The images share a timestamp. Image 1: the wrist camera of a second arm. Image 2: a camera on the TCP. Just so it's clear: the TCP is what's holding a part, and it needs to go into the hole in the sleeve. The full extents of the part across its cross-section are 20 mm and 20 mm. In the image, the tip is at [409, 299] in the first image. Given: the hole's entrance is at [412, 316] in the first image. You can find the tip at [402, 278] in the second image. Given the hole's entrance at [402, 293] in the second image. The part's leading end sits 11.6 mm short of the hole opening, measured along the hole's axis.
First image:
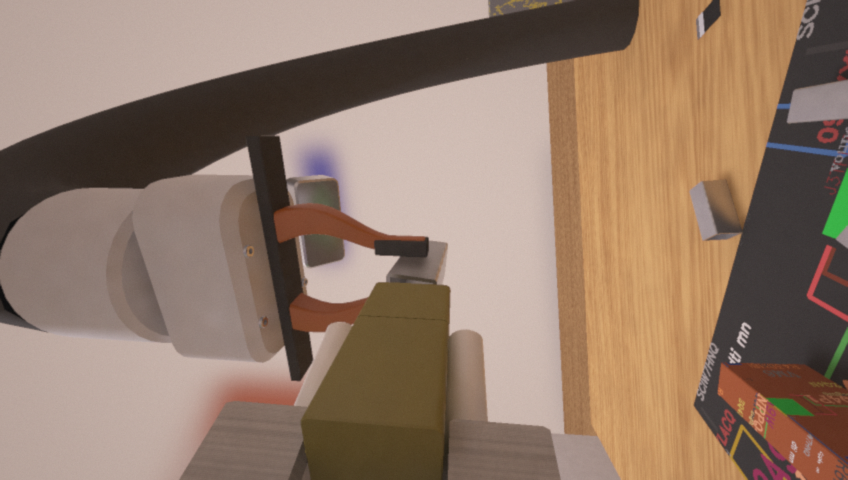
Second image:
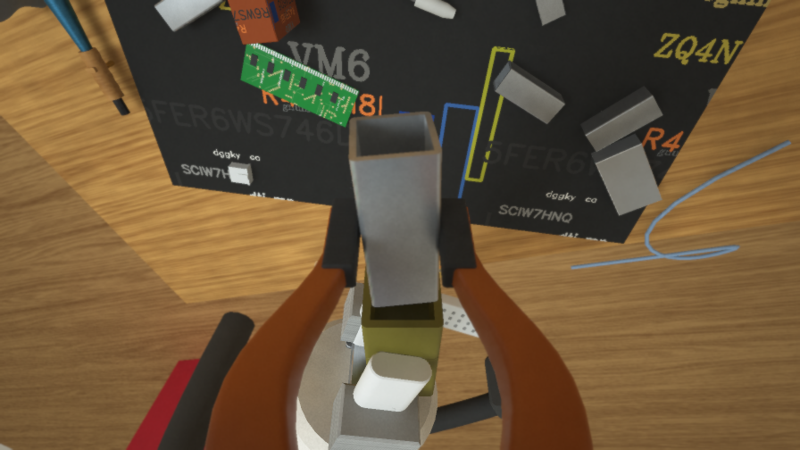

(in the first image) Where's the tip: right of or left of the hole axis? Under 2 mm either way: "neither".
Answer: Left

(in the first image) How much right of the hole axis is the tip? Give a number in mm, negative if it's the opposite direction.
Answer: -3

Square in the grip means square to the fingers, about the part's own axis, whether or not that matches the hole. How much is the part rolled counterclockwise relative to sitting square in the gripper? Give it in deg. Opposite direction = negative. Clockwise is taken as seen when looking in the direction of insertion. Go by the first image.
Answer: 5

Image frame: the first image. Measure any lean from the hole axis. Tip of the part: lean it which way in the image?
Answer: Right

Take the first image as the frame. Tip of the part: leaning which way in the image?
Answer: Left

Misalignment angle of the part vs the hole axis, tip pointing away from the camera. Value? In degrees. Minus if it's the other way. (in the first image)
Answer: -2

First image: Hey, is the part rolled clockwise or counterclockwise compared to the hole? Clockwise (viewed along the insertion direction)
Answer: Counterclockwise

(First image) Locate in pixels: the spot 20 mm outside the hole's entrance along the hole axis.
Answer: [419, 290]

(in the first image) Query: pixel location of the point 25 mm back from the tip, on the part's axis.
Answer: [420, 275]

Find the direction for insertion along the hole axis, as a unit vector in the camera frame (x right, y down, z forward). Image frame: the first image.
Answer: [-0.09, 0.34, -0.94]

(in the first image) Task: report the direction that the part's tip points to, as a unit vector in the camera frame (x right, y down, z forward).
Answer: [-0.15, 0.29, -0.95]

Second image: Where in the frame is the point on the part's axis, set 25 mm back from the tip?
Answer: [398, 218]

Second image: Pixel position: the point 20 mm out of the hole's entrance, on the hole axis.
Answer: [402, 254]

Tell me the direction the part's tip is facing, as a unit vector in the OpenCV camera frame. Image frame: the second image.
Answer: [0.05, 0.74, 0.68]

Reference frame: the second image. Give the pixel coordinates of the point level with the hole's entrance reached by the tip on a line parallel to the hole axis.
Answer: [402, 300]

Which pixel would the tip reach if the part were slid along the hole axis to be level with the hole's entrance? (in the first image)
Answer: [404, 316]

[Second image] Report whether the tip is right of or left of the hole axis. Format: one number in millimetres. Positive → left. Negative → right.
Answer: 0
